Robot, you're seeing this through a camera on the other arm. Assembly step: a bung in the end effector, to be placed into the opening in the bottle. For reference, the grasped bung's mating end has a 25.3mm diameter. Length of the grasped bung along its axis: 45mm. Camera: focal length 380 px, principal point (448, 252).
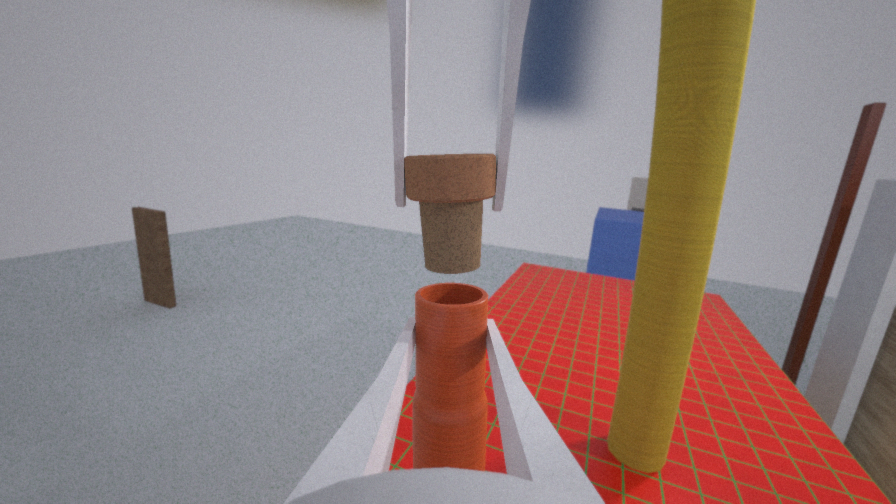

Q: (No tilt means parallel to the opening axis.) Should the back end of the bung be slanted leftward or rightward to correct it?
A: It should be slanted rightward.
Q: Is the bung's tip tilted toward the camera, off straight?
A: No.
